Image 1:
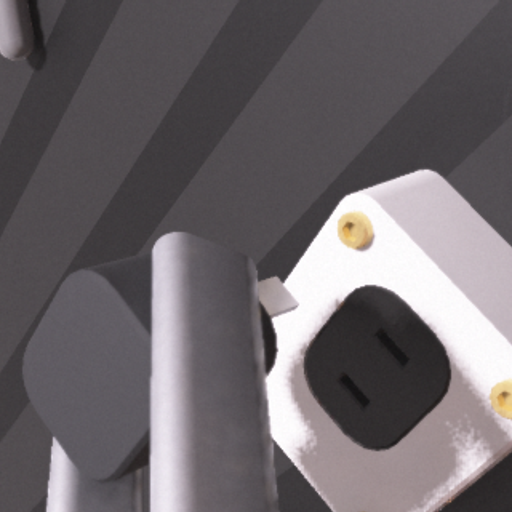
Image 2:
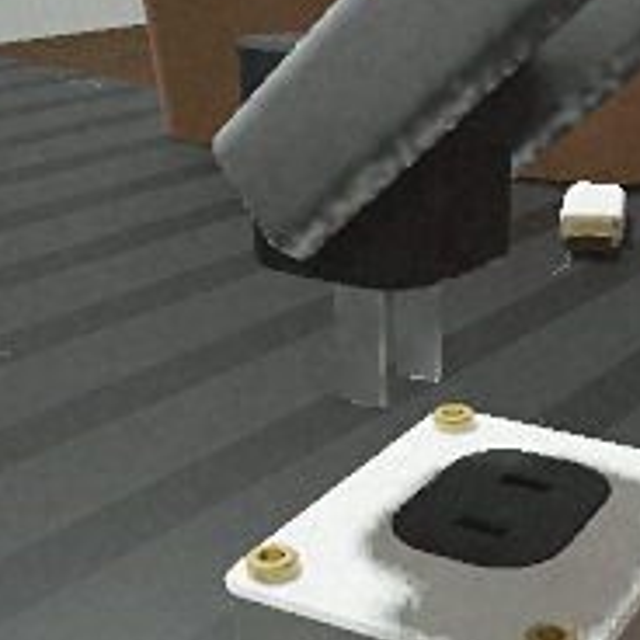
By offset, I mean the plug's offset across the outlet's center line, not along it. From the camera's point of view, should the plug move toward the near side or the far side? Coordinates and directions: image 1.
Toward the near side.
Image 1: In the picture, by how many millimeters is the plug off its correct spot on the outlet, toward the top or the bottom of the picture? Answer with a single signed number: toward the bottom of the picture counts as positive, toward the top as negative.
-16.2 mm
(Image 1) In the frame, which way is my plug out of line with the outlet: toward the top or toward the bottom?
top
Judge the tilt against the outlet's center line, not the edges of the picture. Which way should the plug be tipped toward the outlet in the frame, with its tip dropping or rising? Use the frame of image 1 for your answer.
rising
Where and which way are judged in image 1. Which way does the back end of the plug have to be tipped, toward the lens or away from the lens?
Away from the lens
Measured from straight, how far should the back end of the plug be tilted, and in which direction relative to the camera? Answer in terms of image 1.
5.2°, away from the camera
